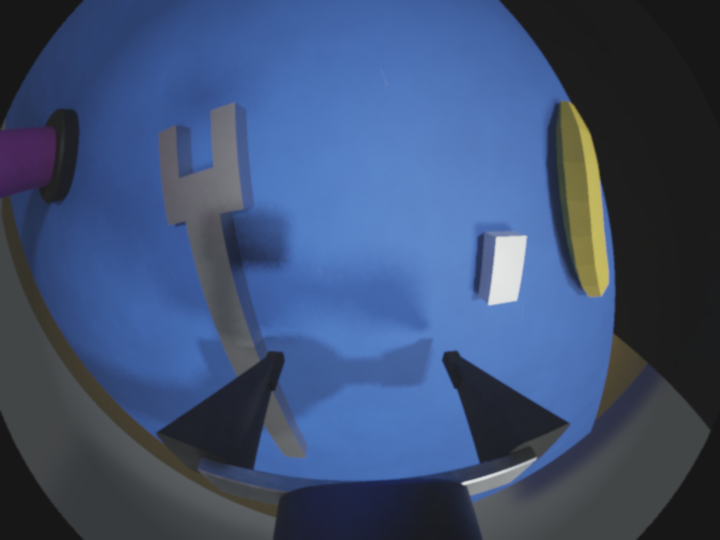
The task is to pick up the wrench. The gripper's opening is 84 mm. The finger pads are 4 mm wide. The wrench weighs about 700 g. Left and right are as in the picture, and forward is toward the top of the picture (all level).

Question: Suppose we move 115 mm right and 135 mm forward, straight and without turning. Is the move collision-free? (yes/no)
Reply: no
